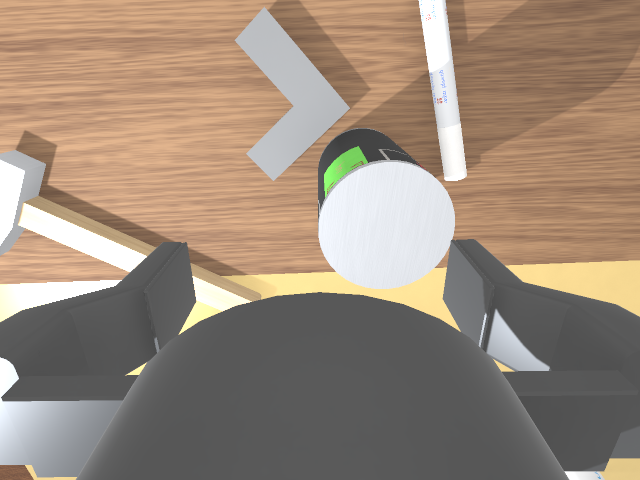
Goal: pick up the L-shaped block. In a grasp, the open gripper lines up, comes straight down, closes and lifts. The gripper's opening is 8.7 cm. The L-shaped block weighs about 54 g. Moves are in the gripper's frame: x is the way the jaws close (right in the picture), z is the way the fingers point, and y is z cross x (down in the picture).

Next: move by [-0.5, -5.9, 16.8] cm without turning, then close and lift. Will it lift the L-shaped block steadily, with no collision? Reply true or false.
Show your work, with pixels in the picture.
Open fingertips: [247, 80] and [373, 79]
Their height above the table: 0.8 cm
Way in: clear.
The fingers overlap it by 0.8 cm from their tips.
Width at the pads: 4.0 cm
Once gripped, the pads press on it head-on.
Weight: about 54 g
Center of mass: [290, 101], 1.5 cm horizontally from the middle of where it's gripped
The pads can hold that.
Answer: true

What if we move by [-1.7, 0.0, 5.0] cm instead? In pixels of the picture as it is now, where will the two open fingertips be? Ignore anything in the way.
[188, 221] and [376, 220]

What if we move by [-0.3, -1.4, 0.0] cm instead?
[176, 235] and [441, 233]
